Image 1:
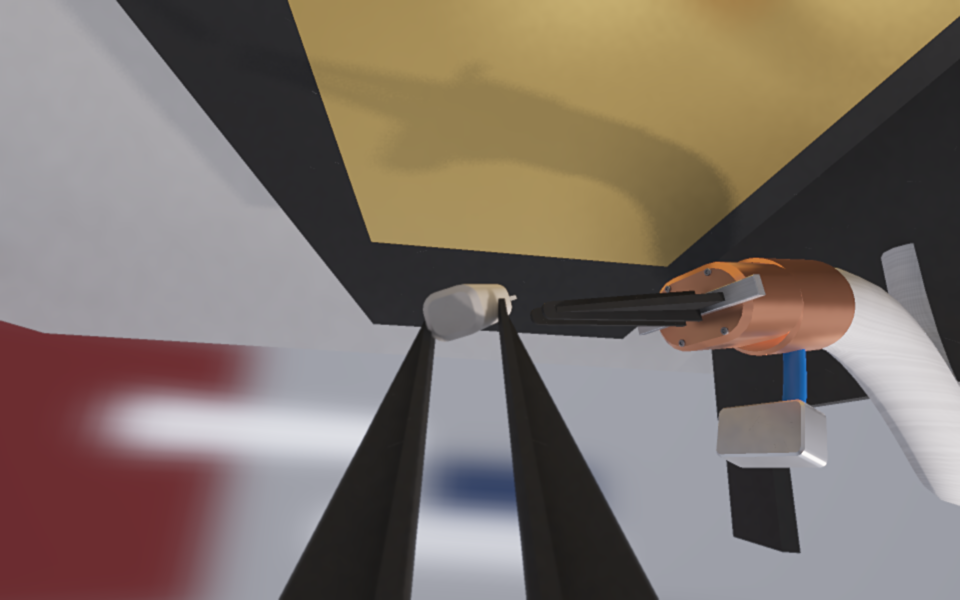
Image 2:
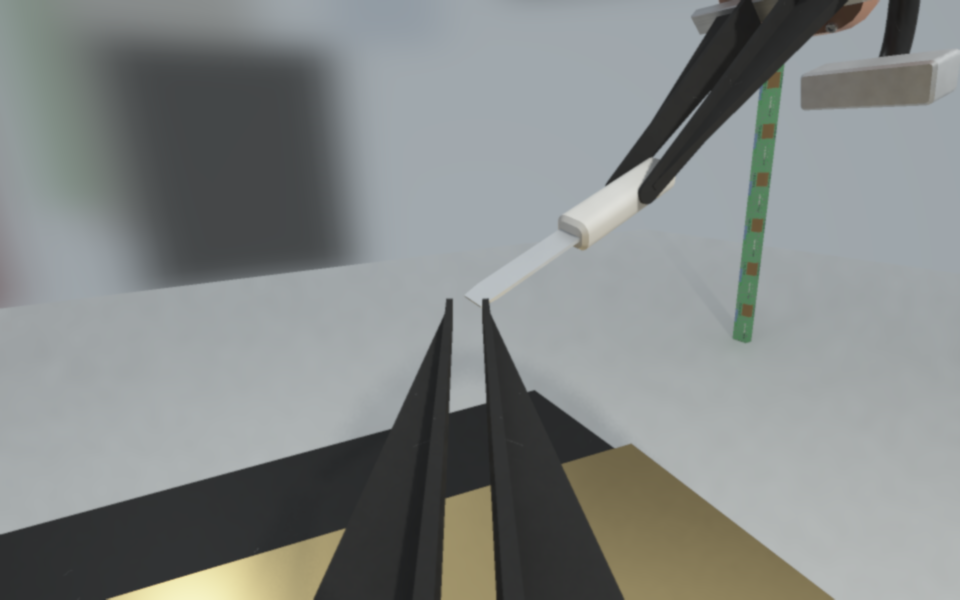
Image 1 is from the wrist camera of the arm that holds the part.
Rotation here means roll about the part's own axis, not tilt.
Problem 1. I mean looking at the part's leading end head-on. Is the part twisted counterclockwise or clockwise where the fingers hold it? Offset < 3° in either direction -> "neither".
Clockwise
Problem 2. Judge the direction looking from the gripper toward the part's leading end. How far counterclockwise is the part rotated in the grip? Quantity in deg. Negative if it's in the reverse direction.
17
